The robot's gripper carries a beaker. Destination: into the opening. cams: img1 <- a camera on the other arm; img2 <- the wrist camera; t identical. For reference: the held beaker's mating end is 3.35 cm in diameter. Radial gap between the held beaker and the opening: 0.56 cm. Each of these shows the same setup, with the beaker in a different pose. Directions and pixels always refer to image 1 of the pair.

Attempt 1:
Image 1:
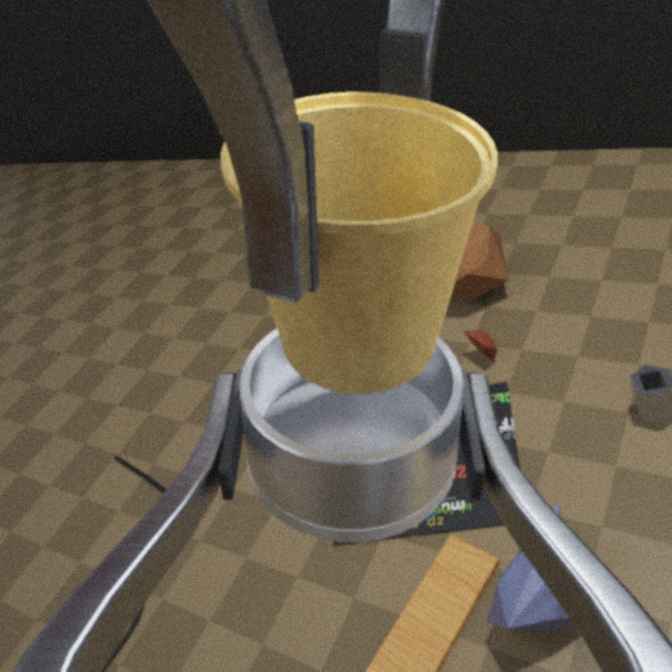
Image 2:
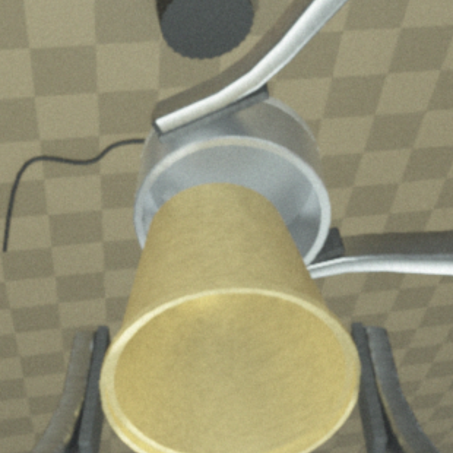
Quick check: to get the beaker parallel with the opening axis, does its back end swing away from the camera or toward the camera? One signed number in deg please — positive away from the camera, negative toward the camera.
4
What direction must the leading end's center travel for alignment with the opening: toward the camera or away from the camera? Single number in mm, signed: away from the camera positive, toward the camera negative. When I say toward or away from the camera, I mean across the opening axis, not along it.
-3.4

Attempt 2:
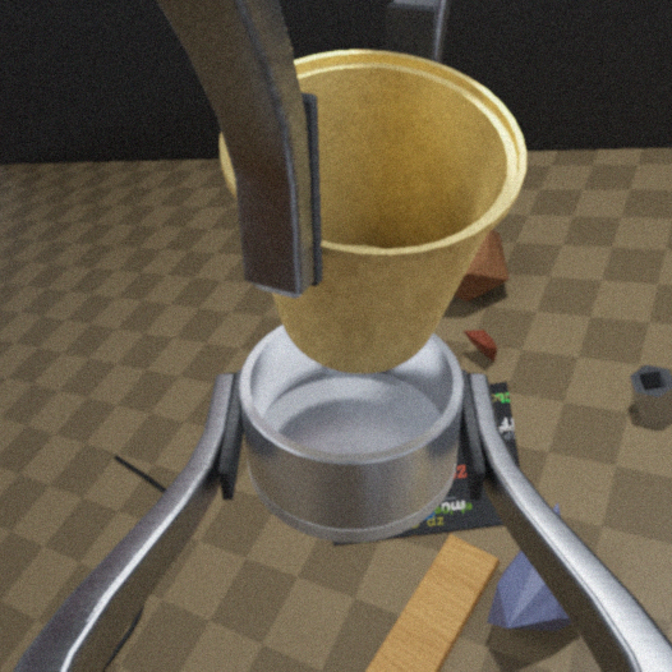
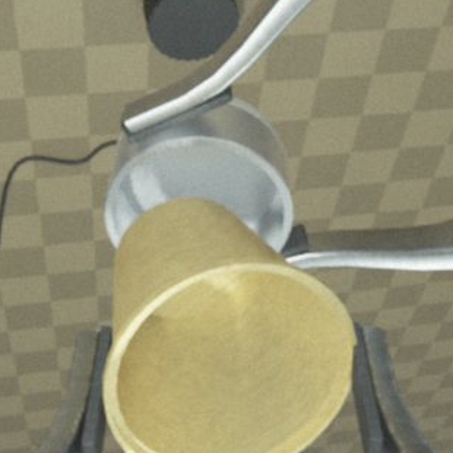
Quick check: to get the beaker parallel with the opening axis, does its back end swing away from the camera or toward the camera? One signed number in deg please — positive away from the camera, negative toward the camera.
17
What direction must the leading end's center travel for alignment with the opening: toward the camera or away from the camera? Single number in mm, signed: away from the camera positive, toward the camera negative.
-3.0

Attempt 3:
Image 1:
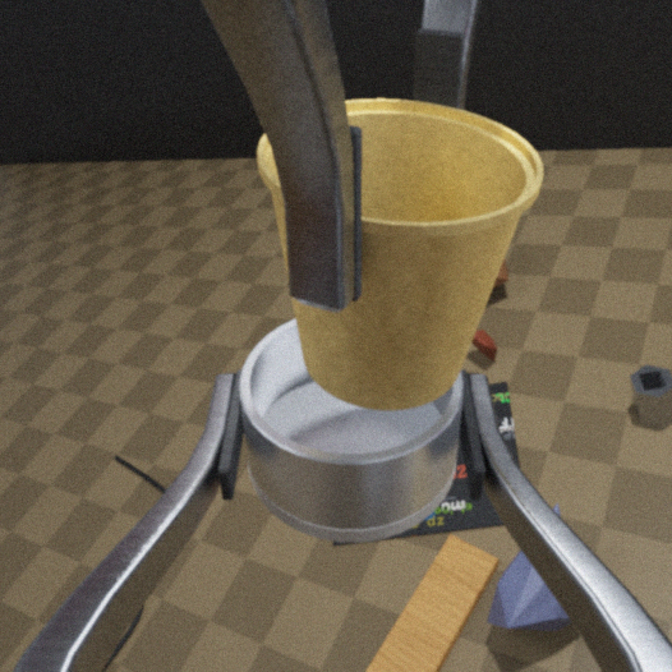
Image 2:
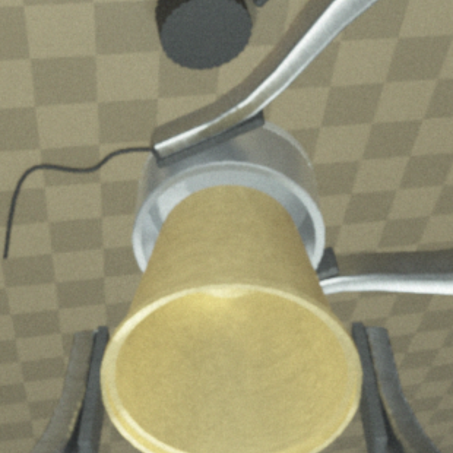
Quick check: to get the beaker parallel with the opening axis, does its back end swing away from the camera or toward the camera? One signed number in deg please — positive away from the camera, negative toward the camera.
1
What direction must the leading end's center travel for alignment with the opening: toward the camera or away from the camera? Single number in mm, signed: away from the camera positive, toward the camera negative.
2.7

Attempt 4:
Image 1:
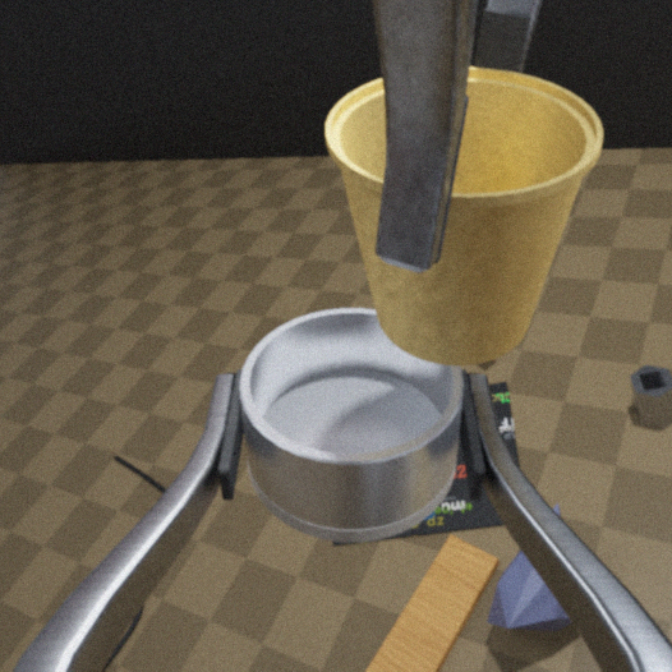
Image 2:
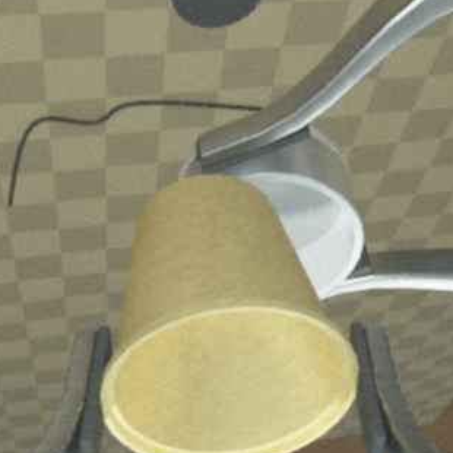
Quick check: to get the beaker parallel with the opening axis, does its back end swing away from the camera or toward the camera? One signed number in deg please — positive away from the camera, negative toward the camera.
6
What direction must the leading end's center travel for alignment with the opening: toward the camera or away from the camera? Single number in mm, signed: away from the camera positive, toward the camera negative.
-9.7

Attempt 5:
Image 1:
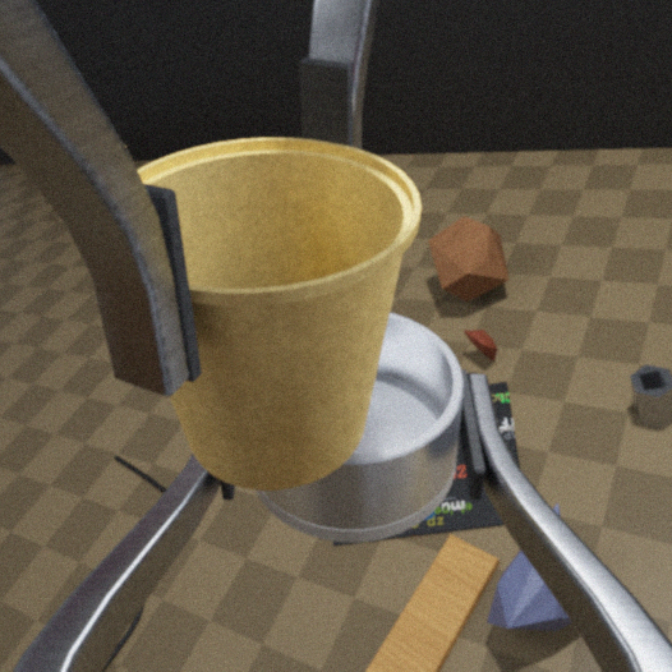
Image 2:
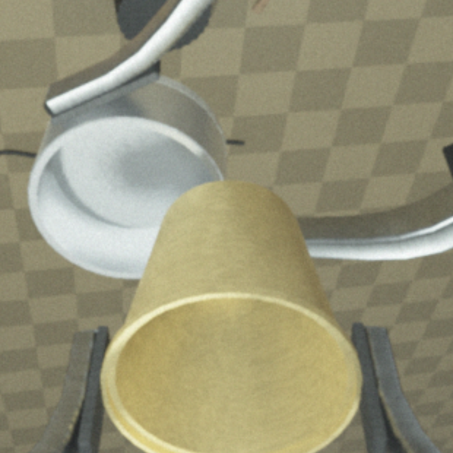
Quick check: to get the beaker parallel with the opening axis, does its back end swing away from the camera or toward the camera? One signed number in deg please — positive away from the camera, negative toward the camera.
0
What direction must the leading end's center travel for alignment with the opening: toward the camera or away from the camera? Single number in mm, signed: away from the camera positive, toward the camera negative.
19.9
